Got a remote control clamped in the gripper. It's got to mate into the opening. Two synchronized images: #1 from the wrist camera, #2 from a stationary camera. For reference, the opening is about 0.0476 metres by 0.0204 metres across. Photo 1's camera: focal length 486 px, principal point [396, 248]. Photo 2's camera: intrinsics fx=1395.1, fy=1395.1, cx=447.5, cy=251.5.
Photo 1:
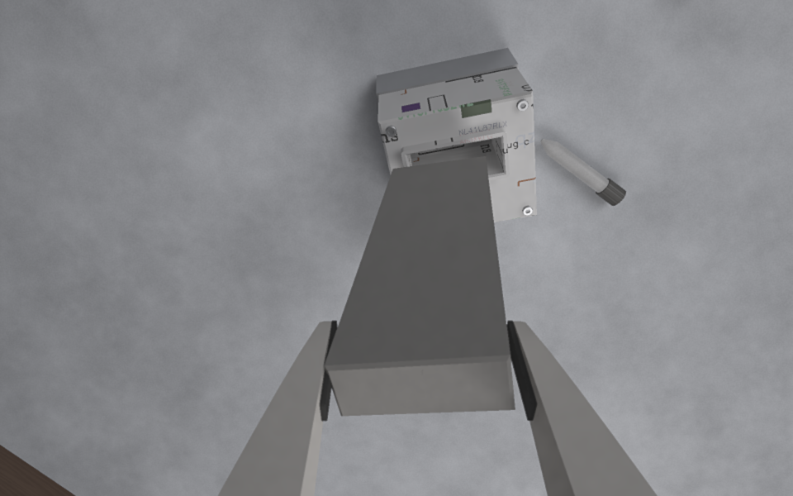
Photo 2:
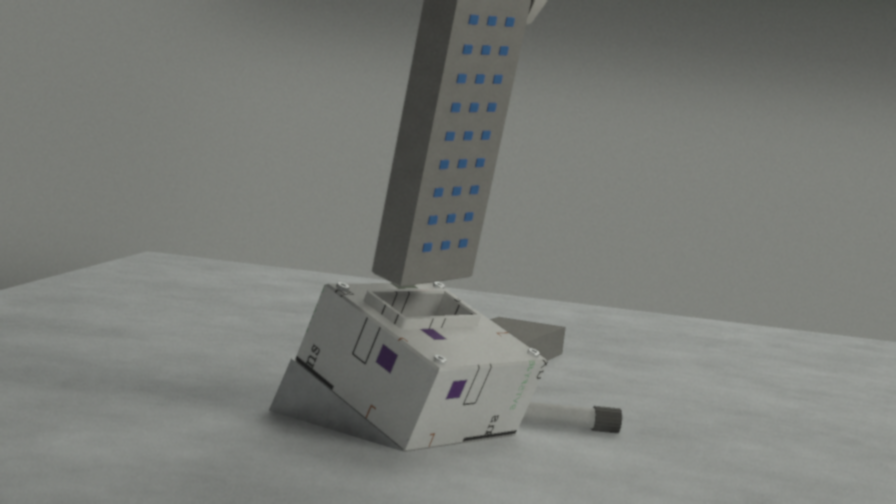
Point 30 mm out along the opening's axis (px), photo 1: [463, 194]
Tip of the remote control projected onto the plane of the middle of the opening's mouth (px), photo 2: [411, 302]
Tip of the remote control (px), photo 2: [422, 275]
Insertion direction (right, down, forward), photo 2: [-0.37, 0.88, 0.29]
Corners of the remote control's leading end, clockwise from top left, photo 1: [395, 169], [483, 157], [487, 188], [401, 198]
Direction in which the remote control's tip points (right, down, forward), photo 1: [0.12, -0.49, 0.86]
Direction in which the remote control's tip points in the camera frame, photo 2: [-0.20, 0.94, 0.28]
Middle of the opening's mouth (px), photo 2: [425, 303]
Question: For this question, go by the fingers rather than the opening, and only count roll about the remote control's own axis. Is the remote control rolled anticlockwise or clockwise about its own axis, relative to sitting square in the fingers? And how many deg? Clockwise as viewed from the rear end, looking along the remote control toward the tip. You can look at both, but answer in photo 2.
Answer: 11° anticlockwise
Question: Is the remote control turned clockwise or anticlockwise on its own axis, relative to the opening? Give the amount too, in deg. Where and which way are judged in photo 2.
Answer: 1° clockwise
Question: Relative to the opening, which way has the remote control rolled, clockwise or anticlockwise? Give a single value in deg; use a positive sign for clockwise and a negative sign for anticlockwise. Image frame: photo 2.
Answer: +1
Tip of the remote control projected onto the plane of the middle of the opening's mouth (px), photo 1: [438, 166]
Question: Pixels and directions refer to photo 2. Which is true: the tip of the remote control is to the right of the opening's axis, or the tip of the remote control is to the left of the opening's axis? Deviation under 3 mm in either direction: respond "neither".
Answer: Left
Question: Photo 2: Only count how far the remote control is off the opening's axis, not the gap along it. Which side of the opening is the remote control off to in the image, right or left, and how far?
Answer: Left, 6.0 mm
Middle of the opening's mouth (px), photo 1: [456, 164]
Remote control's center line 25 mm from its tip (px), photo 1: [439, 199]
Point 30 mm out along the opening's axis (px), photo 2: [451, 242]
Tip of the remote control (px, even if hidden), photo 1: [441, 178]
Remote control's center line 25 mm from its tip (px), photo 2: [433, 220]
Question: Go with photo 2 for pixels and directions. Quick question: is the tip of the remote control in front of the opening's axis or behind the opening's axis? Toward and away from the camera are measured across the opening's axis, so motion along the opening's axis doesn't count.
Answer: In front
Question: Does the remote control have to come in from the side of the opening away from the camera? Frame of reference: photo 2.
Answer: No
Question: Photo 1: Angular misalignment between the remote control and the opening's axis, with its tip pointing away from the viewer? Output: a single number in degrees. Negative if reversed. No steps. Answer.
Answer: +9
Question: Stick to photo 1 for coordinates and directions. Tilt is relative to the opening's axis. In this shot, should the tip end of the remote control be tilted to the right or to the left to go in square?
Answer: It should be tilted to the left.
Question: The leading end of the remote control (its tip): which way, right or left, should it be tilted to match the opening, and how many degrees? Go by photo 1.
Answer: Left, 6°
